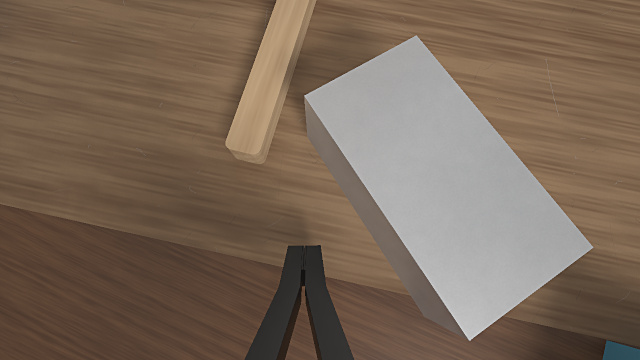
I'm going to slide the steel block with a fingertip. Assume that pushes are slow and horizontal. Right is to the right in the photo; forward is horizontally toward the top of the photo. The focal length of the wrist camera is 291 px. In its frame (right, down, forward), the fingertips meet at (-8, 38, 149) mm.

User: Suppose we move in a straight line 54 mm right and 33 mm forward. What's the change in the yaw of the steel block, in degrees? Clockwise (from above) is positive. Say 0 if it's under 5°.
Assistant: 0

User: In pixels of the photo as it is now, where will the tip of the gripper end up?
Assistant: (404, 191)

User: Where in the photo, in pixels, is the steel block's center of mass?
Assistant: (420, 180)

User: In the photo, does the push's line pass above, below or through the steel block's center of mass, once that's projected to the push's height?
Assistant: Through it
